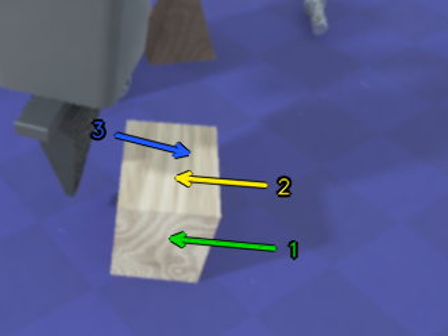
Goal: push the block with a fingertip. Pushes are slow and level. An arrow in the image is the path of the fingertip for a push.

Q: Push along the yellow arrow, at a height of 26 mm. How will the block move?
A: It slides, and turns counterclockwise by about 15° (seen from above).
